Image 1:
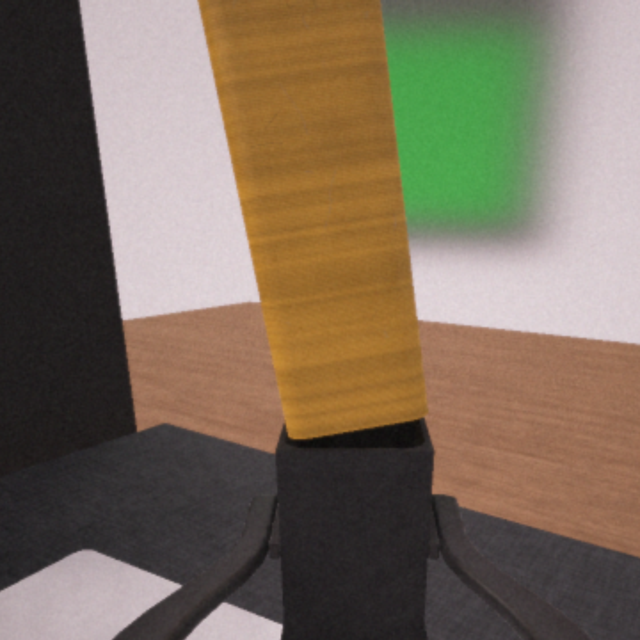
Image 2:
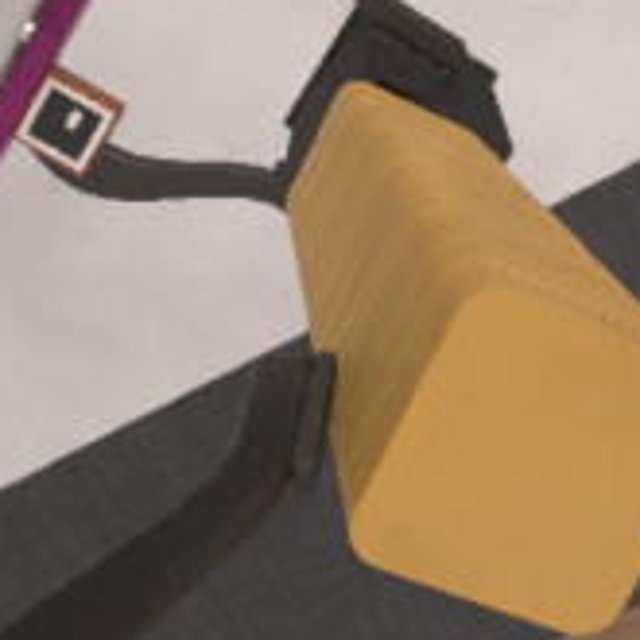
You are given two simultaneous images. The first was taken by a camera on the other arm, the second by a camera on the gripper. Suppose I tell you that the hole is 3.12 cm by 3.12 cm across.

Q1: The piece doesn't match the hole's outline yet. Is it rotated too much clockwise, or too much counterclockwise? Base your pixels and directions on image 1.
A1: It's rotated too much counterclockwise.

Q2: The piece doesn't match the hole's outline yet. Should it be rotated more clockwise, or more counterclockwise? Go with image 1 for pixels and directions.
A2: It should be rotated more clockwise.

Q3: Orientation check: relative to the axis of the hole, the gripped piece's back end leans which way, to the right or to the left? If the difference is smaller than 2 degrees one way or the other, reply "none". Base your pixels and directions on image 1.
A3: Left

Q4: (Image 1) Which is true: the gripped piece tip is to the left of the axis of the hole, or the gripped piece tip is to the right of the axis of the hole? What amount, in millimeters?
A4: 0 mm

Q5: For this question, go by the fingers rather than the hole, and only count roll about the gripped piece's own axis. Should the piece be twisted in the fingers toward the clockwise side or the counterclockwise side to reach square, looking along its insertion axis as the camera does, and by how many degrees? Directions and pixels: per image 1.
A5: the counterclockwise side, 28 degrees

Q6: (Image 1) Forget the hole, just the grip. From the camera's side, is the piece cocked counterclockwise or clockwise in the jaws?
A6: clockwise

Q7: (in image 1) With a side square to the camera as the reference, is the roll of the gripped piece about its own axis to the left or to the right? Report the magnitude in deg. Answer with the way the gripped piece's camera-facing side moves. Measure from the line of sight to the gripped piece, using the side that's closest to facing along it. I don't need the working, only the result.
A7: 2 degrees right

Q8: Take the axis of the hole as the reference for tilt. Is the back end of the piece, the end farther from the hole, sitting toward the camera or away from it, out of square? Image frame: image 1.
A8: Away from it

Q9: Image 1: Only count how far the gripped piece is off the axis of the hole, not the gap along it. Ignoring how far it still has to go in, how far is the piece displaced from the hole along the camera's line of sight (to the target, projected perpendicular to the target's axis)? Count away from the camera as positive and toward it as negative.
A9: -3 mm

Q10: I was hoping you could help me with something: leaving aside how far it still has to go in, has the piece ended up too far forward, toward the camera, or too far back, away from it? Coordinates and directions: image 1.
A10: forward
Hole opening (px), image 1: (355, 421)
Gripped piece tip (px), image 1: (354, 407)
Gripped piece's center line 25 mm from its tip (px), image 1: (336, 299)
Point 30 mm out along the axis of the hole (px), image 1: (356, 295)
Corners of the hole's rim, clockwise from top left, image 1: (296, 399), (414, 400), (427, 448), (282, 447)
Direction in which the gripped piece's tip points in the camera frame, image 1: [0.14, 0.93, 0.34]
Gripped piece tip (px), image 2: (384, 177)
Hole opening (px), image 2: (396, 177)
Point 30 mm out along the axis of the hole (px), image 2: (400, 236)
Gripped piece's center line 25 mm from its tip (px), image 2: (401, 209)
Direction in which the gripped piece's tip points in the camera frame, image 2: [-0.21, -0.24, 0.95]
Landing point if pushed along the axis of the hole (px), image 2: (383, 169)
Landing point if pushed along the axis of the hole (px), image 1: (354, 426)
